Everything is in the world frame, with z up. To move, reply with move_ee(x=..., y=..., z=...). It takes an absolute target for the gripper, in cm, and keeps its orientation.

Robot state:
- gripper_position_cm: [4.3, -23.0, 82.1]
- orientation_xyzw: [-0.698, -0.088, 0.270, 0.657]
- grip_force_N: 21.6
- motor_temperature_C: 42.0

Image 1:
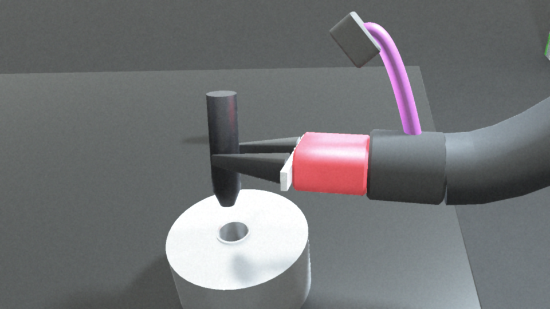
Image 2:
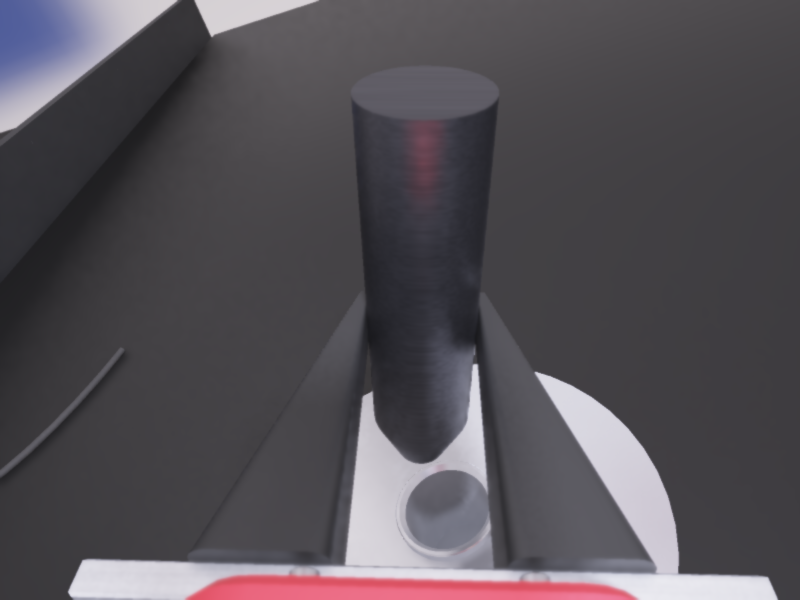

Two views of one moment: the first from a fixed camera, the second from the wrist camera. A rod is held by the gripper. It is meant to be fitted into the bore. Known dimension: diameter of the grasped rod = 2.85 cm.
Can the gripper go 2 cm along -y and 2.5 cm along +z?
move_ee(x=4.3, y=-25.0, z=84.6)

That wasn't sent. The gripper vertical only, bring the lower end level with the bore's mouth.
move_ee(x=4.3, y=-23.0, z=78.6)
